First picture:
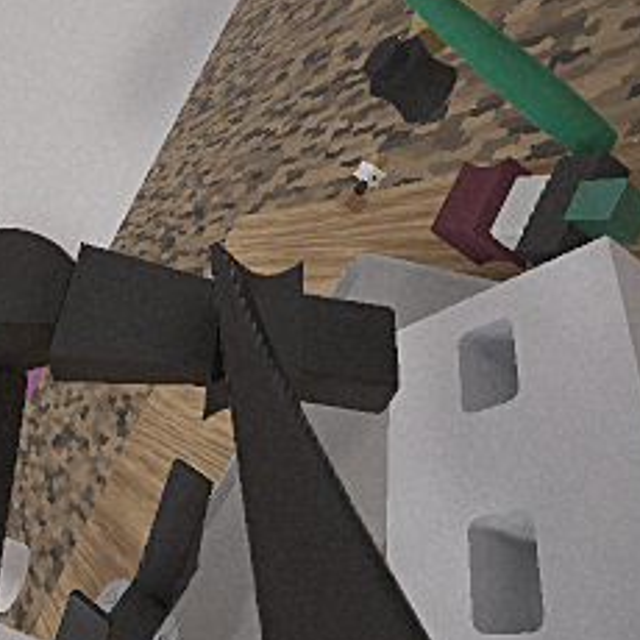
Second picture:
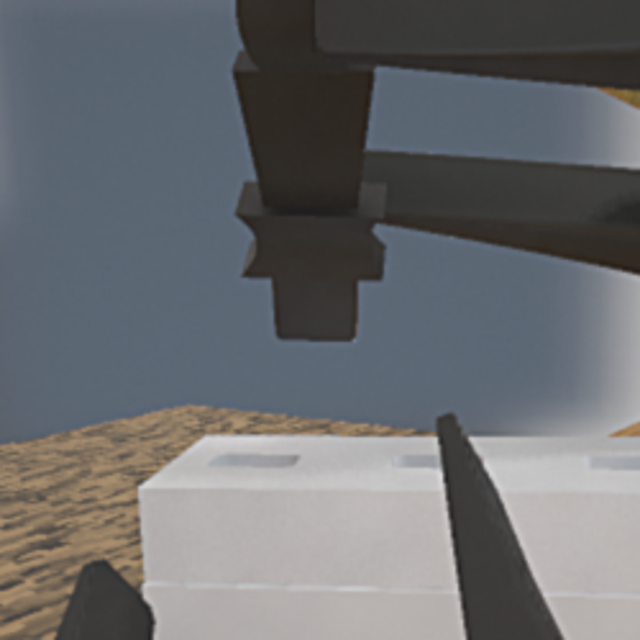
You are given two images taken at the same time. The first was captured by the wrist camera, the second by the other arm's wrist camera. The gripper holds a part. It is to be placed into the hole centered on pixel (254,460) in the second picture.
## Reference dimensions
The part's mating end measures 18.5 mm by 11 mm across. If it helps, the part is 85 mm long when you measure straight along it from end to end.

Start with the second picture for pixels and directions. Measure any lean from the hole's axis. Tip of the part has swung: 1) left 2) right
2
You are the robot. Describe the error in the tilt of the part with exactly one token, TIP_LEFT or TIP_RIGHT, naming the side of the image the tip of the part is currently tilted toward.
TIP_RIGHT
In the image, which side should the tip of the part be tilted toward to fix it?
Left
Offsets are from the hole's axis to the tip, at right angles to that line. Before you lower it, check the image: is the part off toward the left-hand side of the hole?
No
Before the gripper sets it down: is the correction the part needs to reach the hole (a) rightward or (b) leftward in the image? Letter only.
b
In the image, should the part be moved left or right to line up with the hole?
Left
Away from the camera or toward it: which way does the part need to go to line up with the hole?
away
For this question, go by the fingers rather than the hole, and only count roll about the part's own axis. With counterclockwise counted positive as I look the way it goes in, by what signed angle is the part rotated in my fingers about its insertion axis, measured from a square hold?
-25°
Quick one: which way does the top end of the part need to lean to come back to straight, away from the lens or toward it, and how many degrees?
Away from the lens, 30°
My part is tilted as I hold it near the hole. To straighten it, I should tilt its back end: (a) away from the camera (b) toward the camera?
a
